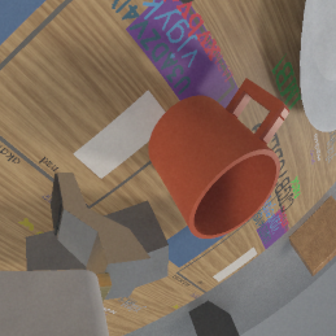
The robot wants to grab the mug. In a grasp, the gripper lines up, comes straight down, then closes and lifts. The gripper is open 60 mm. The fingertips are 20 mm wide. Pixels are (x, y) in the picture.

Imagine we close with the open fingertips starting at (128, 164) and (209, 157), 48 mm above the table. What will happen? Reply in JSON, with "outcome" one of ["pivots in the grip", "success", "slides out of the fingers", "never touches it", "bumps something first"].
{"outcome": "success"}
